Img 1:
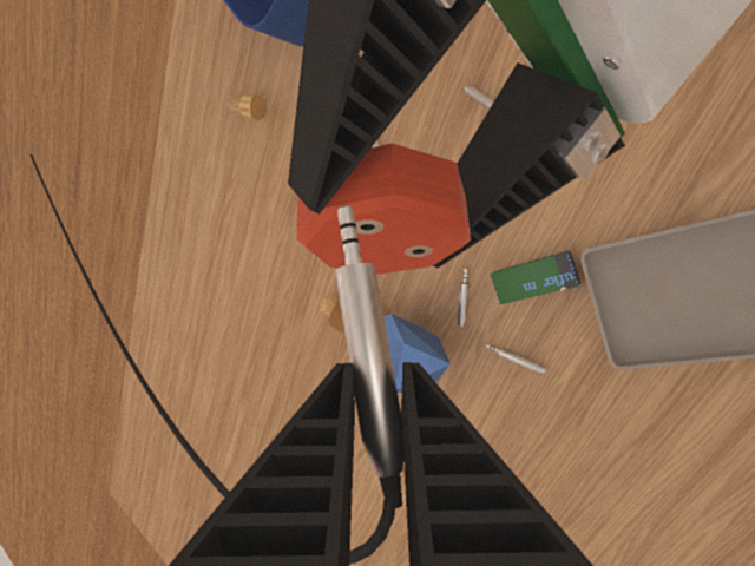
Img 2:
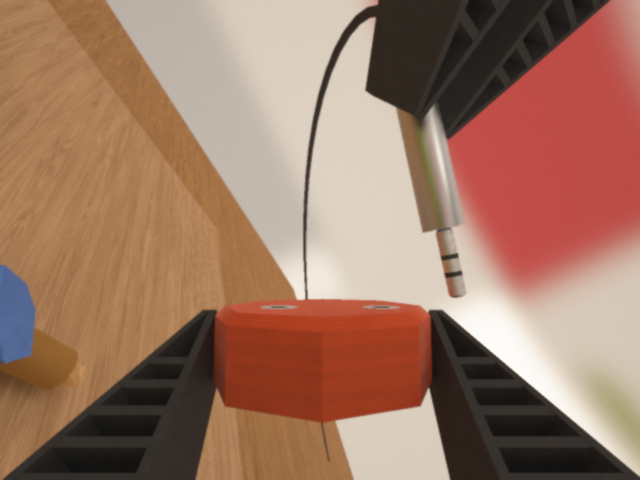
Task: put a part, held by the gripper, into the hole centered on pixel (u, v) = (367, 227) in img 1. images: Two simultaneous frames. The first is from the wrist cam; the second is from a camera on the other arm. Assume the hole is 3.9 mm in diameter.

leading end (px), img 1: (344,207)
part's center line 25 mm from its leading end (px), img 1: (363,319)
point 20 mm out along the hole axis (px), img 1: (369,302)
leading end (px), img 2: (458,296)
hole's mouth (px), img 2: (380,307)
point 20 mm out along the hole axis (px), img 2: (379,216)
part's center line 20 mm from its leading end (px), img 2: (437,200)
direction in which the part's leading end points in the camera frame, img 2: [0.19, 0.98, -0.08]
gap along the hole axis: 2.7 mm
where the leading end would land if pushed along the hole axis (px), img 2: (458,310)
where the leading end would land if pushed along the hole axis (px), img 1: (344,196)

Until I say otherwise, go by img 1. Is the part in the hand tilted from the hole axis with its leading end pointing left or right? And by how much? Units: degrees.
8° left

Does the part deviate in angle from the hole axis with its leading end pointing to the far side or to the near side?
near side

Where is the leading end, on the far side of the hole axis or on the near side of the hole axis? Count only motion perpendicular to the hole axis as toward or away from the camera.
near side

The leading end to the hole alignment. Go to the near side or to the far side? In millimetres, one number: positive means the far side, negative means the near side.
15.0

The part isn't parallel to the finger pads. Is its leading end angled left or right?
left

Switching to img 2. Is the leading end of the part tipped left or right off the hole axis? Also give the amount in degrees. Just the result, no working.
10° right

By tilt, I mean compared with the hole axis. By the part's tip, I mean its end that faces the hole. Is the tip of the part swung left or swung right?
It's swung right.
